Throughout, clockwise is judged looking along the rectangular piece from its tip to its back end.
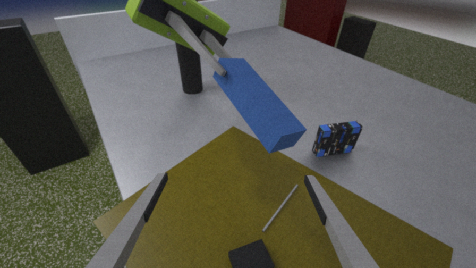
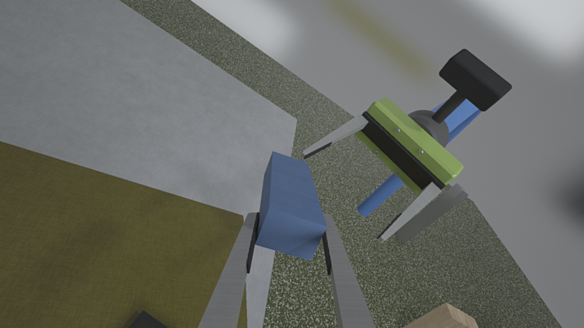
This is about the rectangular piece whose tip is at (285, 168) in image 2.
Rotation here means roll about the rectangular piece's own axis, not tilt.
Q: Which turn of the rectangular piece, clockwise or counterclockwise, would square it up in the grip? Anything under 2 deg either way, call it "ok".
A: Clockwise

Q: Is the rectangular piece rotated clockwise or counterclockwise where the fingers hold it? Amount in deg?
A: Counterclockwise, 19 deg
